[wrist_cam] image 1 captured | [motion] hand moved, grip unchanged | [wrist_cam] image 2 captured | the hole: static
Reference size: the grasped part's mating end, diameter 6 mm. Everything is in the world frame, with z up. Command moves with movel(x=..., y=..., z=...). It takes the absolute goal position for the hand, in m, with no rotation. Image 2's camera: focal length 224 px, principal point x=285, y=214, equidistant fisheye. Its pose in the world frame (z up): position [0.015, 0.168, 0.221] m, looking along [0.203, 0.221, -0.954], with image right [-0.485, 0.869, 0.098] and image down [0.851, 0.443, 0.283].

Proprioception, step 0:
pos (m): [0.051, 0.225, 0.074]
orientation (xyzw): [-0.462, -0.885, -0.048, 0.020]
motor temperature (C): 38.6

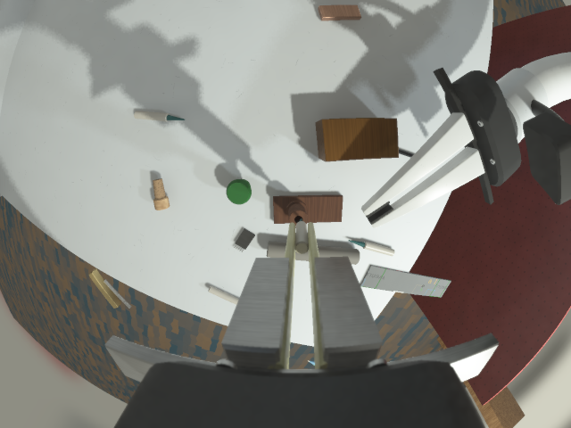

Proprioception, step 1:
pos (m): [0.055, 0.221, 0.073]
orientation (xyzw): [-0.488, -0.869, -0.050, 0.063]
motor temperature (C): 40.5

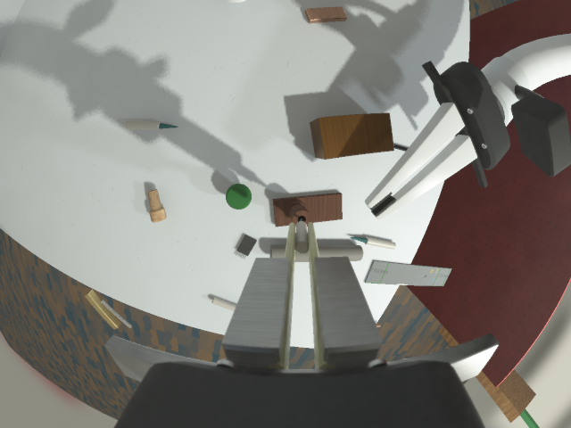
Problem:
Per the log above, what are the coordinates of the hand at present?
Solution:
[0.055, 0.221, 0.073]
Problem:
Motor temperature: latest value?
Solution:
40.5 C
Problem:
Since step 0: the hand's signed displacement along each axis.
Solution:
[0.004, -0.004, -0.001]
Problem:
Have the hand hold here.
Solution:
movel(x=0.055, y=0.221, z=0.073)
